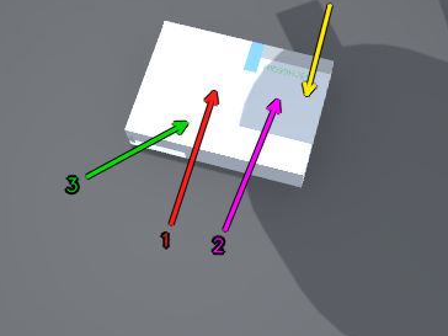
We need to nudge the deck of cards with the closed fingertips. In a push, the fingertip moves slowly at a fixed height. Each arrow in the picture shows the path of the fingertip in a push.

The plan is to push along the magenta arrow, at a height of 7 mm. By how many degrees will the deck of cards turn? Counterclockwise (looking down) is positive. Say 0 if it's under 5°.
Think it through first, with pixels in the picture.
The push goes from [225, 229] to [277, 101].
In the picture, it goes mostly up.
The center of mass is at [231, 102].
The push's line passes right of the center of mass.
Pushing up, right of the center of mass, turns it counterclockwise.
Answer: 44
